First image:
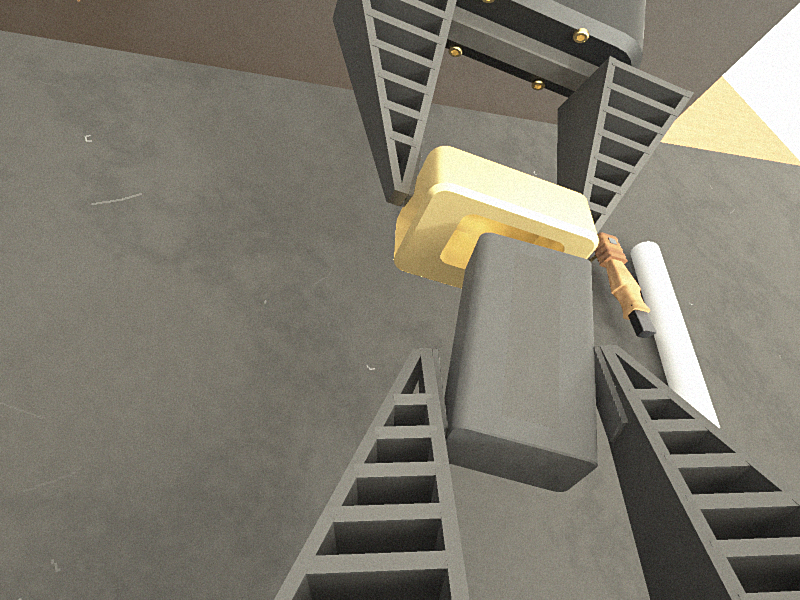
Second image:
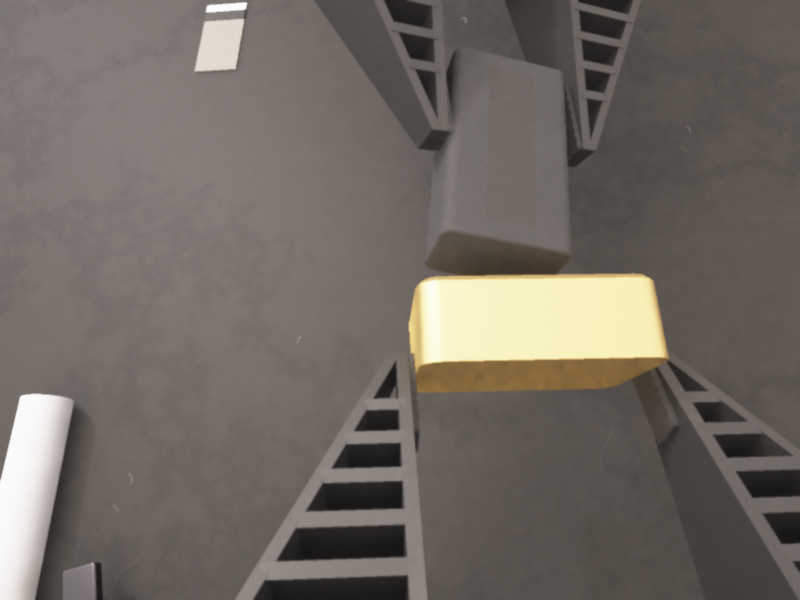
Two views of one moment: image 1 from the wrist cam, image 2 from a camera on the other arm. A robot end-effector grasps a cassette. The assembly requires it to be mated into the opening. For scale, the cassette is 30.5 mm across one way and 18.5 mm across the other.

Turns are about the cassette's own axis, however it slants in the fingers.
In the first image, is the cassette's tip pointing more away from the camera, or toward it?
Away

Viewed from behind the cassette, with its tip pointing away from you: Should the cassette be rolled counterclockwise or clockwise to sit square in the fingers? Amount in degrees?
8° counterclockwise
